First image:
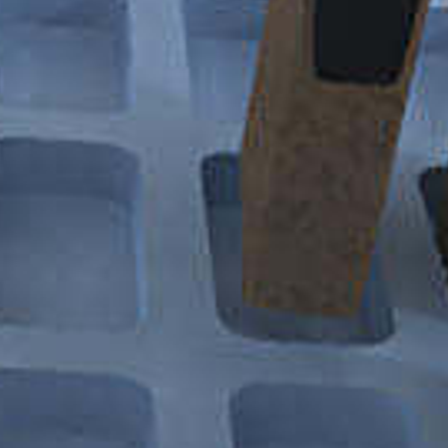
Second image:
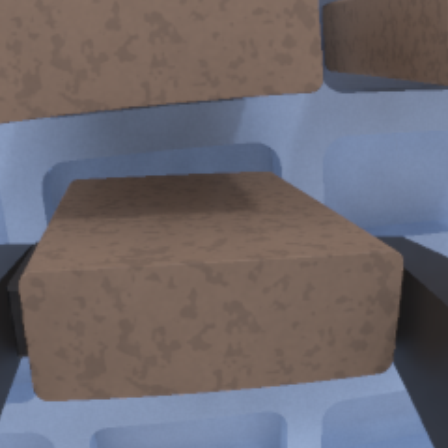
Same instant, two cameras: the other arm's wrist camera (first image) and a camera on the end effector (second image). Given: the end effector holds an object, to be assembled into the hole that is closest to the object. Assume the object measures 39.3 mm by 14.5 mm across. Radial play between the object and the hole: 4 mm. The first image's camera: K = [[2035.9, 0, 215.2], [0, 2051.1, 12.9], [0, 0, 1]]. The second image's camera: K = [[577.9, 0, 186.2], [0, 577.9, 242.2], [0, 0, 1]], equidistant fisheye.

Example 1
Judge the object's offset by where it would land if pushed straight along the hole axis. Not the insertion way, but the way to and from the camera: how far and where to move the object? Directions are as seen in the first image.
2 mm farther from the camera
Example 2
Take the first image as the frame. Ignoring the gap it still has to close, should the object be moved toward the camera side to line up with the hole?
No
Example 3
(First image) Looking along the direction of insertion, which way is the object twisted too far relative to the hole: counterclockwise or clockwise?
clockwise
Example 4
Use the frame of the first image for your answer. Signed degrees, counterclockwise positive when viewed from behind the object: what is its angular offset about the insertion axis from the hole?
-4
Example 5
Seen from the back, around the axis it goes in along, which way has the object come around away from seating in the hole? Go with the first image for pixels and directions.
Clockwise
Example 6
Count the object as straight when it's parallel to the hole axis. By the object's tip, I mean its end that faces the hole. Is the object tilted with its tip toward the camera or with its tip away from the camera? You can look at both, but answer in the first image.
It's tilted 3° with its tip away from the camera.
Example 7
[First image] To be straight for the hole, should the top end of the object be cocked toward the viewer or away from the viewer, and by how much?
Away from the viewer, 3°
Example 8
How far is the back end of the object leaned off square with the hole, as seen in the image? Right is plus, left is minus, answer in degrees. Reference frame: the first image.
3°
